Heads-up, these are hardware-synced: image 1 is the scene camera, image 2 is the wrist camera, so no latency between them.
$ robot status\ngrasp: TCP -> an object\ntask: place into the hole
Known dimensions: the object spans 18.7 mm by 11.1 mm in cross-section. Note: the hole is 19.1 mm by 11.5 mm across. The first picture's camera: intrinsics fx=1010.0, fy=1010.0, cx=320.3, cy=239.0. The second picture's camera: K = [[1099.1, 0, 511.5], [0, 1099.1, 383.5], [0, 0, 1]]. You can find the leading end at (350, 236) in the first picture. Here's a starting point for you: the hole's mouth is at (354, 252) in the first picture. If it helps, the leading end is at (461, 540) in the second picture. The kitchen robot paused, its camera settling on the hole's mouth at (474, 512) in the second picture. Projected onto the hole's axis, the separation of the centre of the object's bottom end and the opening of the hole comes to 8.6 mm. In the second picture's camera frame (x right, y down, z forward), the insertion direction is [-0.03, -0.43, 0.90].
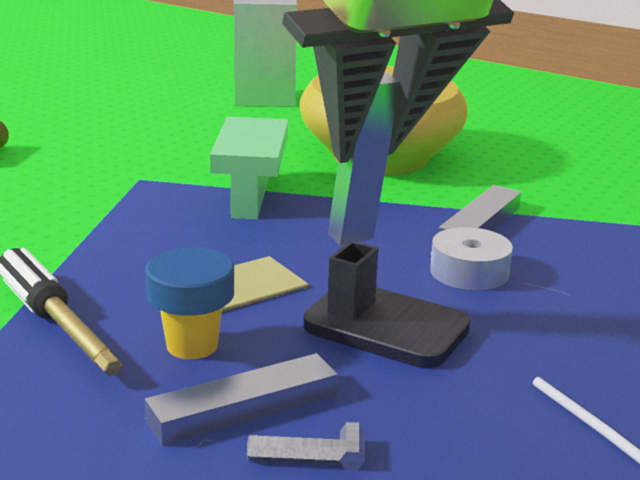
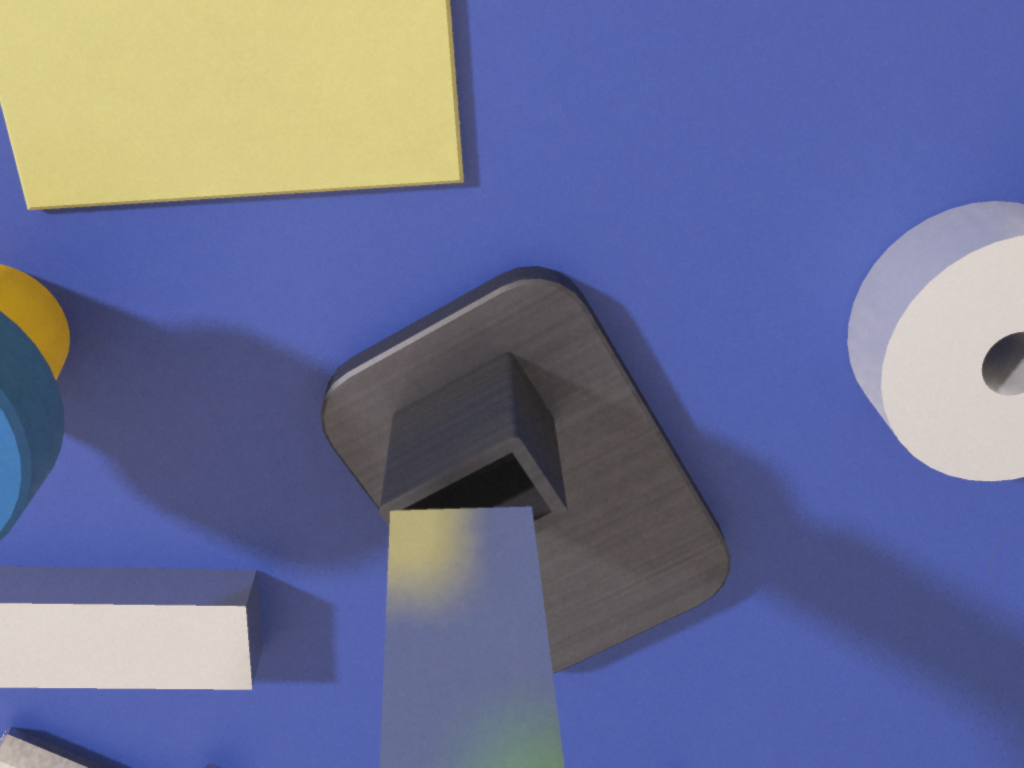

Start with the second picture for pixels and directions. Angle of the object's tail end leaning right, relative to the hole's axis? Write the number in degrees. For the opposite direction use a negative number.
+2
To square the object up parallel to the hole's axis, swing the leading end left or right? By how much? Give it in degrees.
right, 2 degrees
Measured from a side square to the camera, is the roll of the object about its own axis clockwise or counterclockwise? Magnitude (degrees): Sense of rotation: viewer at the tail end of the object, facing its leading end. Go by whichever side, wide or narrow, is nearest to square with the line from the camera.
clockwise, 1 degree
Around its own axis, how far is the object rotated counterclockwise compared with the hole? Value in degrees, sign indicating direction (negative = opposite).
-30
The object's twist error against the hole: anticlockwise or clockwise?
The twist error is clockwise.
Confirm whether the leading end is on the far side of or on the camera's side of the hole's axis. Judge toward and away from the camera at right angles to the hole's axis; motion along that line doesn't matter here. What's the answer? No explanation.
camera's side
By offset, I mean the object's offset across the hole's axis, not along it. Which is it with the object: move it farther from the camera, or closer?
Move it farther from the camera, 1 mm.
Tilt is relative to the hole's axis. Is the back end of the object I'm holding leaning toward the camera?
No.
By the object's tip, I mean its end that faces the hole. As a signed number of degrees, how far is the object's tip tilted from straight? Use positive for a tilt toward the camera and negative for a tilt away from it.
+7°
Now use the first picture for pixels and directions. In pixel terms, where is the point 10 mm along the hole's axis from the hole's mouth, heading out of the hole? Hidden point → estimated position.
(354, 233)
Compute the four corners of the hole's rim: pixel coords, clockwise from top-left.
(333, 257), (352, 242), (373, 248), (355, 263)
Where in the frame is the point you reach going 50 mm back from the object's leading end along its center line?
(366, 140)
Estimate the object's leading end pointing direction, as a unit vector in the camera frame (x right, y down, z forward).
[-0.12, 0.86, 0.50]
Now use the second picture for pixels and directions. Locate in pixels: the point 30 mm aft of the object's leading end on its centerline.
(469, 717)
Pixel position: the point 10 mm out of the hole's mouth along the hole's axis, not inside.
(474, 552)
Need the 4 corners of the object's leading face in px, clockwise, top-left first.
(390, 510), (531, 506), (529, 568), (393, 573)
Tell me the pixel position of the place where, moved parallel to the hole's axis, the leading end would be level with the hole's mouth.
(462, 506)
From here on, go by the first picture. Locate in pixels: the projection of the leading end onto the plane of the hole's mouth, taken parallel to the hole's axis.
(349, 252)
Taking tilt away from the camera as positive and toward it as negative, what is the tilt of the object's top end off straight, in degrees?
-5°
